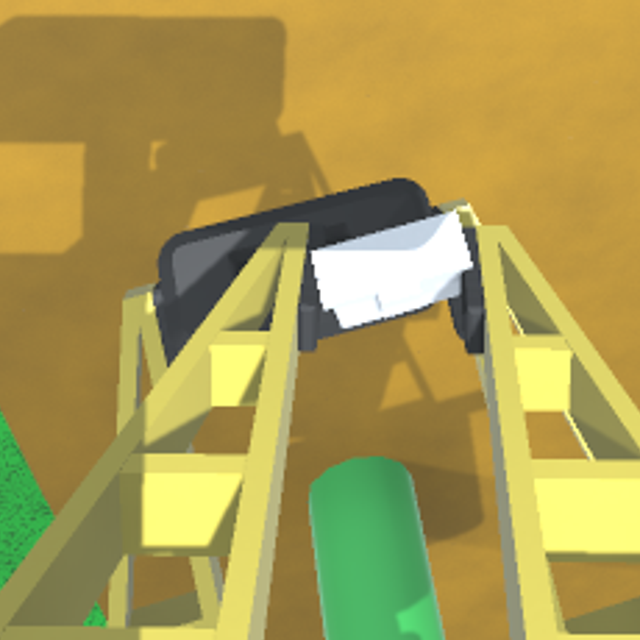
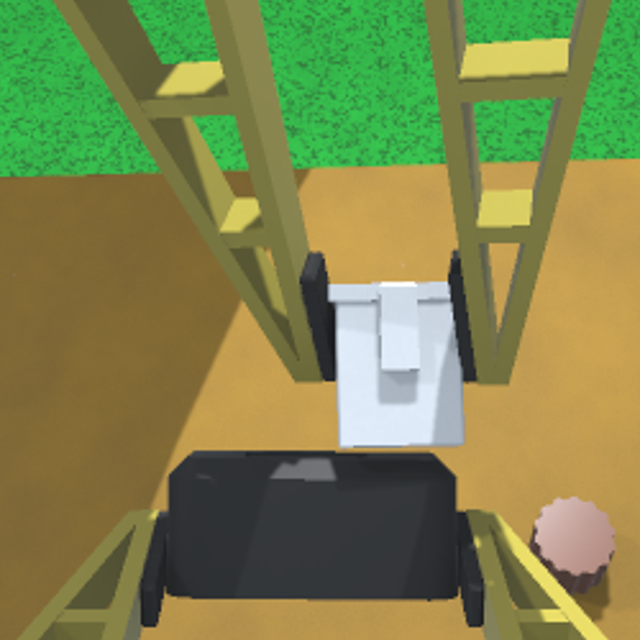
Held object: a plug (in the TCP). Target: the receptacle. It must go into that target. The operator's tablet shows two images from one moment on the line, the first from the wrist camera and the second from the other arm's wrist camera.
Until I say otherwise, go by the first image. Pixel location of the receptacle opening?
(293, 261)
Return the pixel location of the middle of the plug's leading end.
(395, 289)
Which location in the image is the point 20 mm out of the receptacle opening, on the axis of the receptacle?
(280, 228)
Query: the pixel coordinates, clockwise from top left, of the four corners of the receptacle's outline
(226, 252), (348, 221), (359, 270), (235, 302)
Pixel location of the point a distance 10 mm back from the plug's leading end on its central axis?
(393, 274)
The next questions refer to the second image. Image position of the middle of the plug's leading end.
(400, 445)
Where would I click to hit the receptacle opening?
(305, 454)
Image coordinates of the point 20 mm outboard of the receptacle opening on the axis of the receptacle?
(307, 296)
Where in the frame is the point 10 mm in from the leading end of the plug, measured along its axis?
(397, 362)
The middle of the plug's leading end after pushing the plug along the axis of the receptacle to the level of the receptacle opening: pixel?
(400, 460)
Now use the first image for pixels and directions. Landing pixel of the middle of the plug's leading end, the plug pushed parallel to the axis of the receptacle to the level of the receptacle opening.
(395, 291)
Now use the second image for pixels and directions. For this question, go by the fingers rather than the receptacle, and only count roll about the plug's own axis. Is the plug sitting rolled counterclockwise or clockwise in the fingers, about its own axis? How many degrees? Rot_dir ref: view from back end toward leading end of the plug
16° counterclockwise
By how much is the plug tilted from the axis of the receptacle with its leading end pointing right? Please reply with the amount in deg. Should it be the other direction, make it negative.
+2
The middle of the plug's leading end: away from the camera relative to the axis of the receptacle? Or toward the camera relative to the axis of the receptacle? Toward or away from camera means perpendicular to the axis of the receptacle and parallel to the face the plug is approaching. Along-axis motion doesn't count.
toward
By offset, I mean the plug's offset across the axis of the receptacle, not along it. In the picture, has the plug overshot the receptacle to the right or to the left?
It has overshot to the right.
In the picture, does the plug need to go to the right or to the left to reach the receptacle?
It needs to go to the left.
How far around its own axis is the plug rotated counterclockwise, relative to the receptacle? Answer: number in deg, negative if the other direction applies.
+1
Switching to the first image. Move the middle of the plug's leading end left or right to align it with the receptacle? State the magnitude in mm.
13 mm left
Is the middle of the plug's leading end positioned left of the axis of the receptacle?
no
